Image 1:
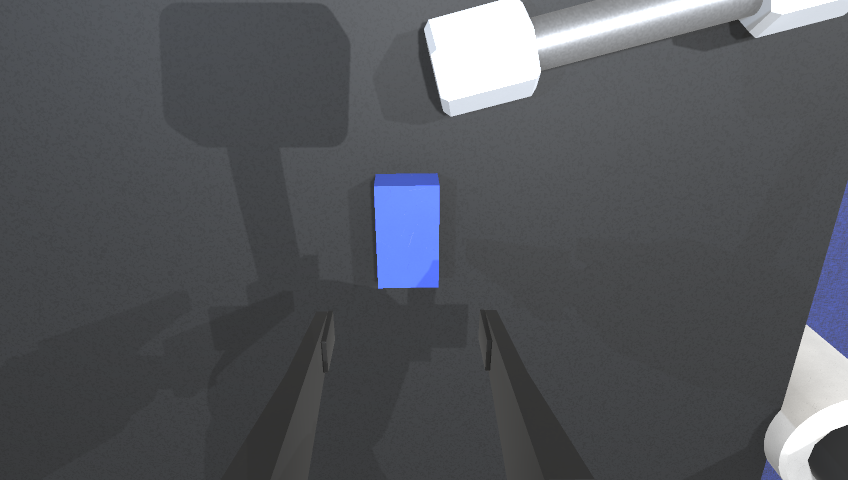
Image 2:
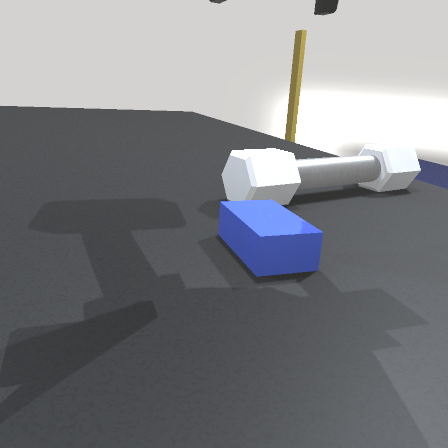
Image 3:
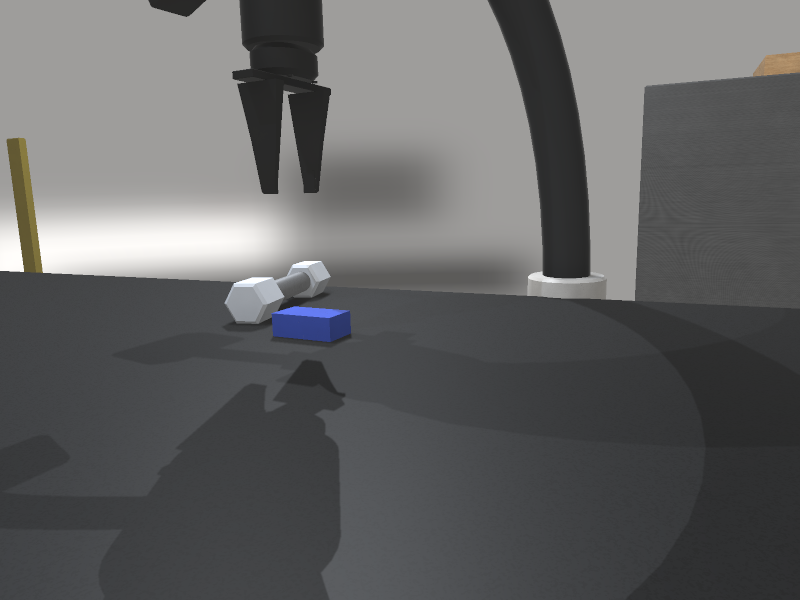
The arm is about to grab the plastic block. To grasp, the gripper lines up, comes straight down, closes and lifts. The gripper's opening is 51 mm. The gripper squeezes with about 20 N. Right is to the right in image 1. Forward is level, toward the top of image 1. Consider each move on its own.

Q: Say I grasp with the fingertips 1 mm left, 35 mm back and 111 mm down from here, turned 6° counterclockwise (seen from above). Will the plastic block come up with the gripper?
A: Yes

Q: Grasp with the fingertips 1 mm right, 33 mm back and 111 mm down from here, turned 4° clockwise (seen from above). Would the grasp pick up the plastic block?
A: Yes

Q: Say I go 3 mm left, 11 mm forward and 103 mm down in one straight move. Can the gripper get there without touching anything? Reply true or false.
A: true

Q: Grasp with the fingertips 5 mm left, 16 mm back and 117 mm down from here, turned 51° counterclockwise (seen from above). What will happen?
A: A finger hits the plastic block on the way in.

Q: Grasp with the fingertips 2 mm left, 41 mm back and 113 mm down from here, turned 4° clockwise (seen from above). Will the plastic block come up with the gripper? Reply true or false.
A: true

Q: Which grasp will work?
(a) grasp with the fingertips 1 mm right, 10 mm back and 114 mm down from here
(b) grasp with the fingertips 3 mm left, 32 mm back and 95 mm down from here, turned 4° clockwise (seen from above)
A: (a)
